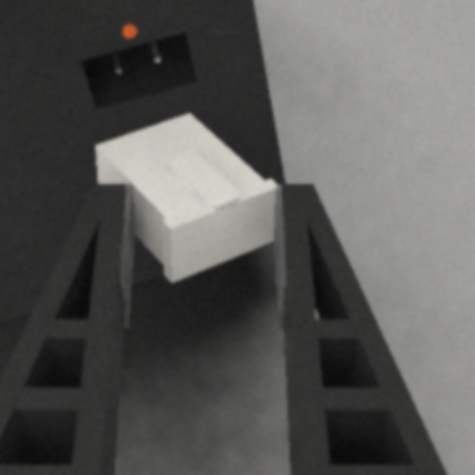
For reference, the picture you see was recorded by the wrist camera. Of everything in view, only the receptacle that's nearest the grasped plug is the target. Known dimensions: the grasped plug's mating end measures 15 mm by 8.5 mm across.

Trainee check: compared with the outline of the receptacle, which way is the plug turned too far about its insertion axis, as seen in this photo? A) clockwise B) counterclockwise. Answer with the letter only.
A

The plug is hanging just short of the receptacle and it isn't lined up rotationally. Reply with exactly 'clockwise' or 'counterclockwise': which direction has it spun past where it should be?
clockwise

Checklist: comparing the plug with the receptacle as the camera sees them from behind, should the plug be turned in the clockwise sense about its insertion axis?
No

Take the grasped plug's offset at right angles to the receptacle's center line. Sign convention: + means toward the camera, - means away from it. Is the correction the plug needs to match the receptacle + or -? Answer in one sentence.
The correction is +.

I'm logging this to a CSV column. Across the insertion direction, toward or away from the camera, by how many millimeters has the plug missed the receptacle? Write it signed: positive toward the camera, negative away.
-4.1

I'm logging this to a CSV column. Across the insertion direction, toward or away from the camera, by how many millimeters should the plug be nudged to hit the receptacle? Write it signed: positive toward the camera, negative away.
4.1

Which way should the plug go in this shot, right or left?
It should go right.

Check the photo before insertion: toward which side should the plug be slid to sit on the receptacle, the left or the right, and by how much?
The right, 2.8 mm

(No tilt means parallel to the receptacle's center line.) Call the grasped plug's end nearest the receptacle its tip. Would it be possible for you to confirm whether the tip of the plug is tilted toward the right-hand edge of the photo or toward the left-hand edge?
It is tilted toward the left-hand edge.
